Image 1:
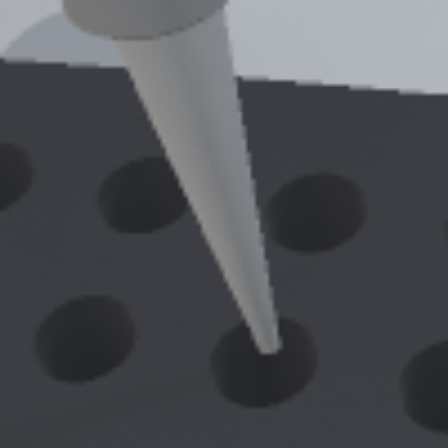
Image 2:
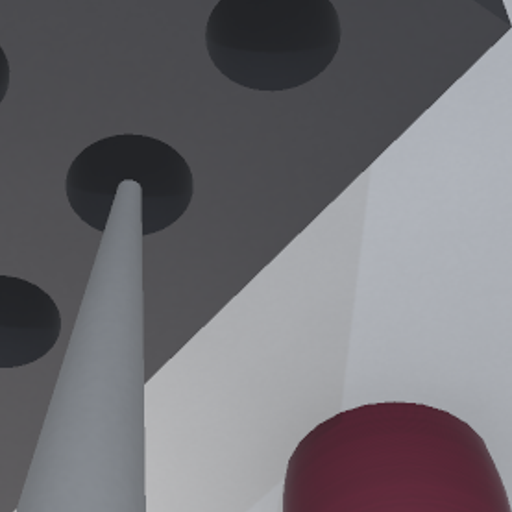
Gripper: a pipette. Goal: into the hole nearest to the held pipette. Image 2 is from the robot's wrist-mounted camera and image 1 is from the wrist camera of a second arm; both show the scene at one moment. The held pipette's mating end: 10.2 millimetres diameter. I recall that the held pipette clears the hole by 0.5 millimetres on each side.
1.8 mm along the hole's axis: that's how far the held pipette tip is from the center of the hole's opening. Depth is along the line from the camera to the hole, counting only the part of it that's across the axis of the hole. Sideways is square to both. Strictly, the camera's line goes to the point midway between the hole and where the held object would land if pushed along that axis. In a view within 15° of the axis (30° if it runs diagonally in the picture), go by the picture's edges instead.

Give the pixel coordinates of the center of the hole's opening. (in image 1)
(263, 361)

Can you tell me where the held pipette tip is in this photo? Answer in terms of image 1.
(270, 346)

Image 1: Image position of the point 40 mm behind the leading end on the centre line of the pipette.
(171, 29)

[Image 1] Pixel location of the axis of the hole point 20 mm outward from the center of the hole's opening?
(223, 231)

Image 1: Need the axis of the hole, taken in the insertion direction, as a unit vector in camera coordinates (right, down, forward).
[0.04, 0.59, 0.80]

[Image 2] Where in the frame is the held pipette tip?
(129, 189)

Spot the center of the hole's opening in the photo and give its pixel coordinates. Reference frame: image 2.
(129, 186)

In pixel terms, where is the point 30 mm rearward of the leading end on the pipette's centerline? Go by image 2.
(92, 442)

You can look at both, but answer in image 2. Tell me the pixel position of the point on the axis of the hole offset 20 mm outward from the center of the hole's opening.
(129, 342)

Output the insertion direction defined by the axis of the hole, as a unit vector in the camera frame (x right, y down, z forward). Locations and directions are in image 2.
[0.03, -0.50, 0.86]

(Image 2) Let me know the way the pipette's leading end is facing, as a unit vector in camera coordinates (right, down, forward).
[0.12, -0.50, 0.86]

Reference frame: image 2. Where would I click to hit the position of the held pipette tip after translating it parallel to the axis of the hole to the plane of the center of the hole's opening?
(129, 176)

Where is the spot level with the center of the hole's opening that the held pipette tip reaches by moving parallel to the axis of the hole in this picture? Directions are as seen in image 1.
(273, 357)

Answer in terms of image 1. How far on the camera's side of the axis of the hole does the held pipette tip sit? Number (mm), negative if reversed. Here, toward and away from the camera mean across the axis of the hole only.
-0.1

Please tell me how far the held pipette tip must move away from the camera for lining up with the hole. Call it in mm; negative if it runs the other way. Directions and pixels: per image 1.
-0.1

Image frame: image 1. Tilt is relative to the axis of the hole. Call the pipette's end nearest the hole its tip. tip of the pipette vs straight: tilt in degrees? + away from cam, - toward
-5°

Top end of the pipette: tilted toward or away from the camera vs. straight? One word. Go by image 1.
away

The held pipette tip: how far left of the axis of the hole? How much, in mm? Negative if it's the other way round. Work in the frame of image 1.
-1.1
